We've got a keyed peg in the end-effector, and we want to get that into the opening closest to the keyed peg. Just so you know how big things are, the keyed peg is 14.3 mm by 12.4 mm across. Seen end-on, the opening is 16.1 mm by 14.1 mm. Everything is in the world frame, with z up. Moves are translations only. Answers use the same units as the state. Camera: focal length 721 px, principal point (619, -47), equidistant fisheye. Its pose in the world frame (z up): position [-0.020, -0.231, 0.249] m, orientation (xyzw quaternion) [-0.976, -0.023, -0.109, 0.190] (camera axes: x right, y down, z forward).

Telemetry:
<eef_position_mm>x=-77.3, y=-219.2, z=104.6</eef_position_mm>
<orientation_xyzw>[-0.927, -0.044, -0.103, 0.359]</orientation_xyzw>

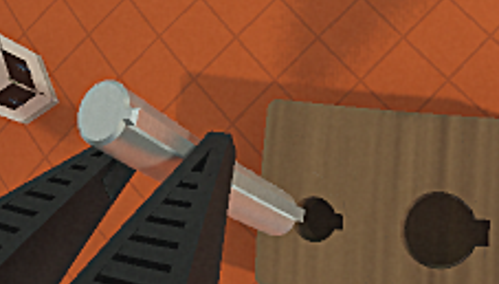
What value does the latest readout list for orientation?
[-0.927, -0.044, -0.103, 0.359]
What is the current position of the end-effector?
x=-77.3, y=-219.2, z=104.6
